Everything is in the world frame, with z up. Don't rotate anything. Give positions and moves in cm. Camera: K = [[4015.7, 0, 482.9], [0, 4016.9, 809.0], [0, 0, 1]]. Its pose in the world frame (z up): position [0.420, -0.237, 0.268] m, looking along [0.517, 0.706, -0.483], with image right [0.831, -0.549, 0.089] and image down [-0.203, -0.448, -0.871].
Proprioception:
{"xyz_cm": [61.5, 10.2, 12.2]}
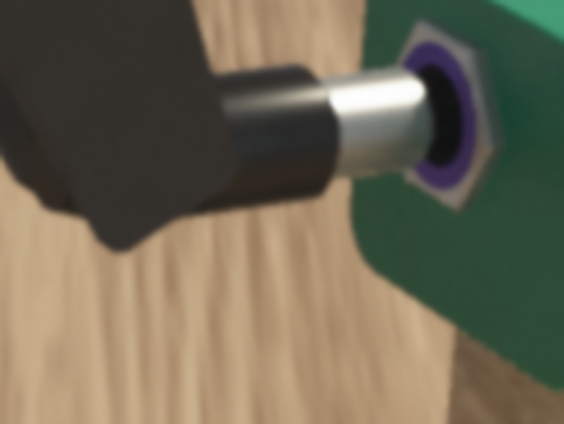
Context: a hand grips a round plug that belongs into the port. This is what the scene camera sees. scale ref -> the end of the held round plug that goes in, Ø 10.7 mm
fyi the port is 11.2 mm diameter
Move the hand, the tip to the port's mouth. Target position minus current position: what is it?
[0.3, 0.0, 0.0]
